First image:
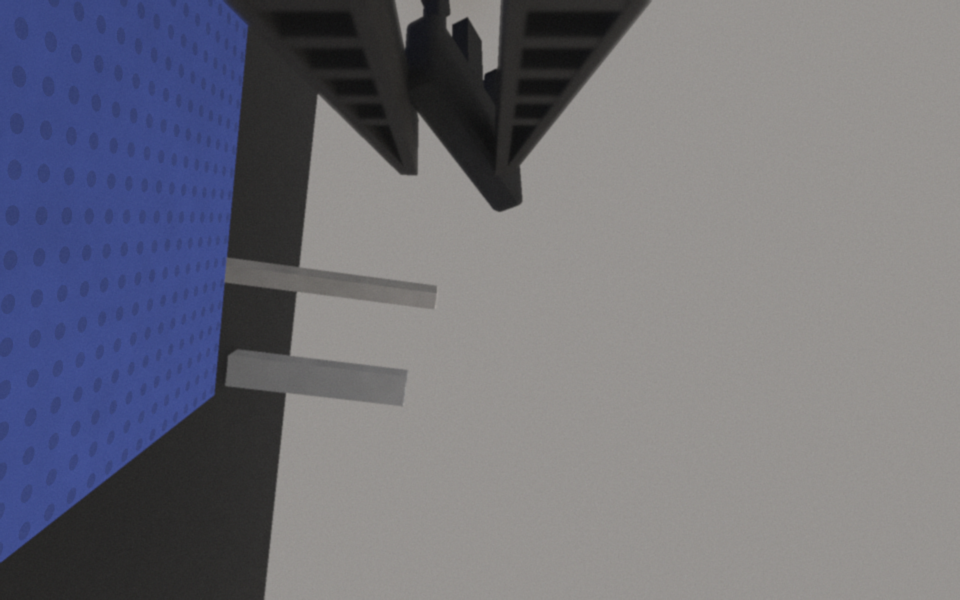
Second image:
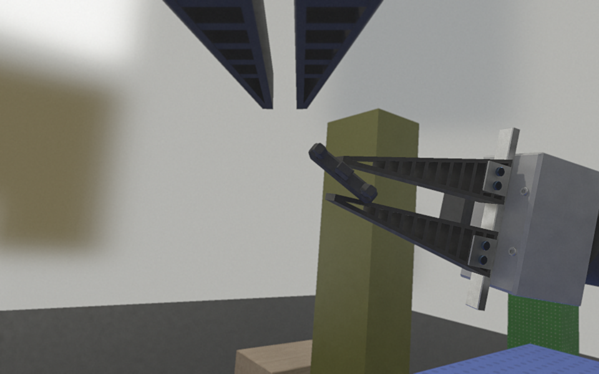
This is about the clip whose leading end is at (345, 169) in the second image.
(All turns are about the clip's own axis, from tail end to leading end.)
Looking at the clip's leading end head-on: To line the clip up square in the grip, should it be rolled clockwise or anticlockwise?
anticlockwise
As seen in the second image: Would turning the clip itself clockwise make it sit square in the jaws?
no
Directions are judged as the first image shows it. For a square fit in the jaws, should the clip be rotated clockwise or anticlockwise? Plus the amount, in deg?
28° clockwise
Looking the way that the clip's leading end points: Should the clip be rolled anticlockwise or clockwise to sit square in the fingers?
clockwise
